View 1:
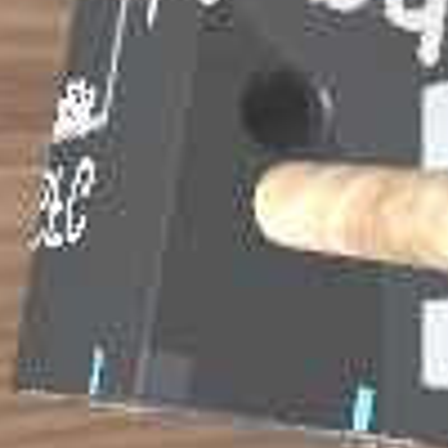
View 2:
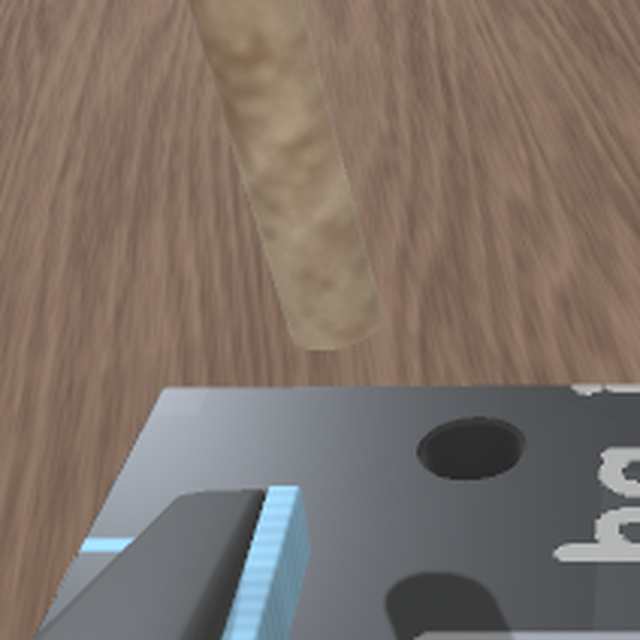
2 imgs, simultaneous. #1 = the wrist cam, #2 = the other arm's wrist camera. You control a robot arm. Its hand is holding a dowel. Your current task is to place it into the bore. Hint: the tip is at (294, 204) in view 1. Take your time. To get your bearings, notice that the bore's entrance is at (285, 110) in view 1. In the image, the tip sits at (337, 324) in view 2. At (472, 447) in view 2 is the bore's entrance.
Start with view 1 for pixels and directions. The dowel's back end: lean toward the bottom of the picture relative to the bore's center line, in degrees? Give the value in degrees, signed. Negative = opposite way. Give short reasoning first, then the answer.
Tip at (294, 204)
30 mm back along its center line: (433, 219)
If it were straight, that would be at (432, 180)
The difference has a component of 37.3 px toward the bottom of the picture
At about 11.57 px/mm, that's 37.3 / 11.57 = 3.2 mm
Its back end leans asin(3.2 / 30) = 6° that way, so its tip points toward the top of the picture
Answer: 6
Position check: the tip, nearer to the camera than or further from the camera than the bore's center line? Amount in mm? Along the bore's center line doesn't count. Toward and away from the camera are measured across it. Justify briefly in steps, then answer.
View 1: tip at (294, 204), bore at (285, 110)
View 2: tip at (337, 324), bore at (472, 447)
Let g be the gap along the axis, d the offset away from view 1's camera, and s the offset downward in view 1
s ≈ 9.6 mm
In view 1 it looks -1.8 mm out along the axis: 0.41 g + 0.91 d - 0.05 s = -1.8
In view 2 it looks 12.4 mm out along the axis: 0.82 g - 0.55 d - 0.14 s = 12.4
Solving: g = 12.1 mm, d = -6.9 mm
Answer: 6.9 mm nearer
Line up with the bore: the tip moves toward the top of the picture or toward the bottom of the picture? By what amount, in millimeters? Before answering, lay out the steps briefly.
Tip at (294, 204), bore at (285, 110)
Gap along the axis ≈ 12.1 mm
Pushed straight in, it lands at (247, 212)
Its miss has a component of 91.4 px toward the bottom of the picture
Scale that way ≈ 9.54 px/mm
Offset = 91.4 / 9.54 = 9.6 mm
Answer: 9.6 mm up
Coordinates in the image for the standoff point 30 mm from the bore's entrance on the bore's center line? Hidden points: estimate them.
(413, 74)
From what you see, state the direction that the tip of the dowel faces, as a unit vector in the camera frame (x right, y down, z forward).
[-0.52, -0.11, 0.85]
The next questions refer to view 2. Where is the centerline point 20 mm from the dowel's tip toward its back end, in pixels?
(279, 123)
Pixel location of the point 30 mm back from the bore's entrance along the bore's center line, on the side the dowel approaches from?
(442, 153)
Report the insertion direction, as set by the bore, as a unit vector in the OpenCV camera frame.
[0.02, 0.84, 0.55]
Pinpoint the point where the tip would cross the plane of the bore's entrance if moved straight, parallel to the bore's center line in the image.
(354, 434)
